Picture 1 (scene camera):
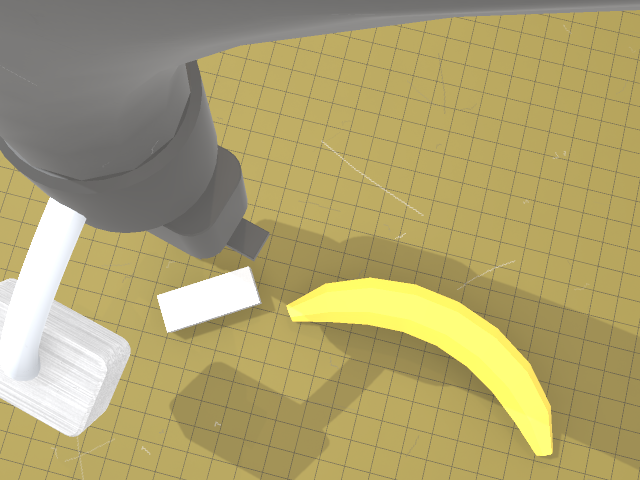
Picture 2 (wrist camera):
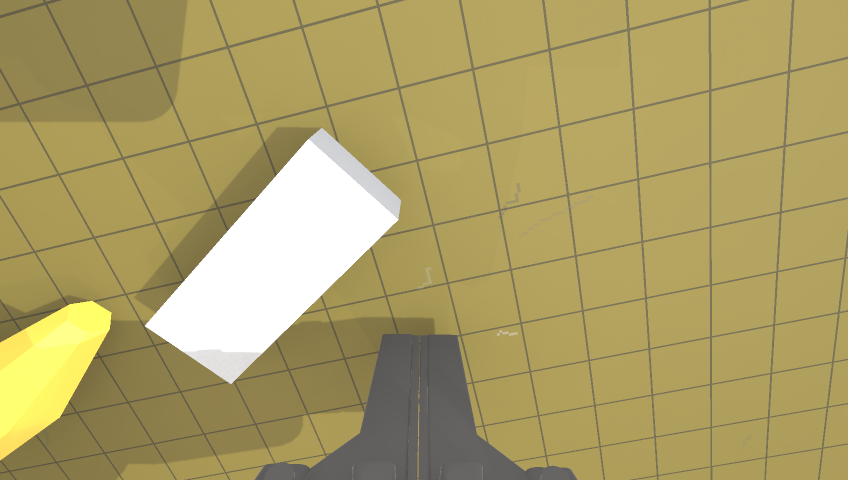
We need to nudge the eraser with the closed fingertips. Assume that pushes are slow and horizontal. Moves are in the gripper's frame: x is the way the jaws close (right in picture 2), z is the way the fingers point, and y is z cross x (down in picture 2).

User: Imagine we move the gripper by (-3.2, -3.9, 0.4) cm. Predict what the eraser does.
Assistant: It slides, and turns counterclockwise by about 40° (seen from above).

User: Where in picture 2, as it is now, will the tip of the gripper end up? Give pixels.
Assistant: (269, 206)
